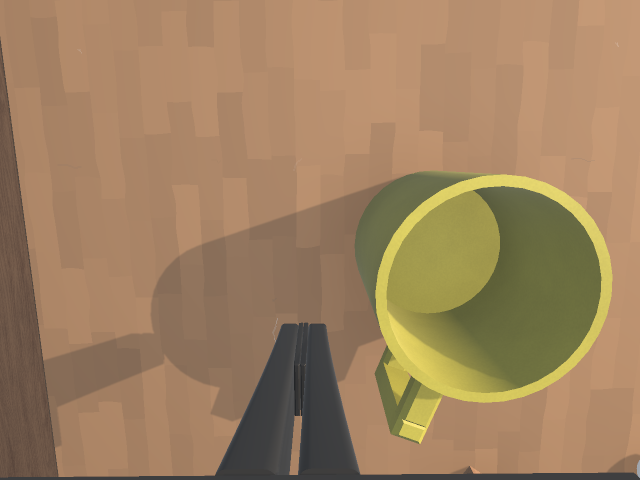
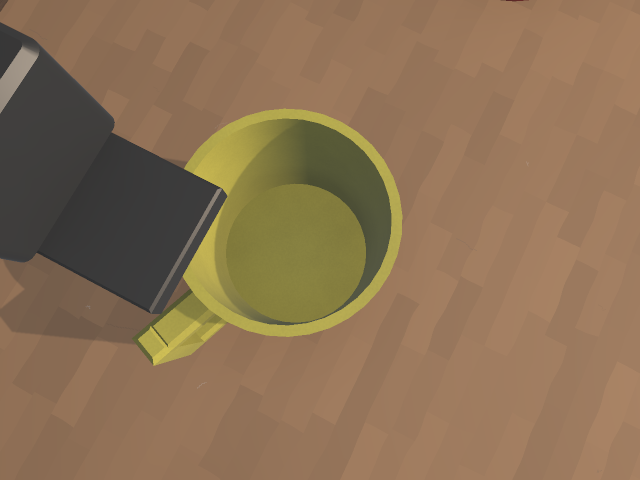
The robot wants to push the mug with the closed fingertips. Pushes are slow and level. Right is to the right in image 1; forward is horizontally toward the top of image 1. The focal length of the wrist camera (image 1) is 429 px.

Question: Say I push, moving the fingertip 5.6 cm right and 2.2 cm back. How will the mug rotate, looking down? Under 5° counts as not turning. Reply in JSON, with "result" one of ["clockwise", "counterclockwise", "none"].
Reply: {"result": "counterclockwise"}

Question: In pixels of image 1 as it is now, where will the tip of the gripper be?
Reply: (453, 398)

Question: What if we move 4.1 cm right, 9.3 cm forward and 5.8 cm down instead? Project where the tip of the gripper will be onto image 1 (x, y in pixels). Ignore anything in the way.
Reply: (394, 102)
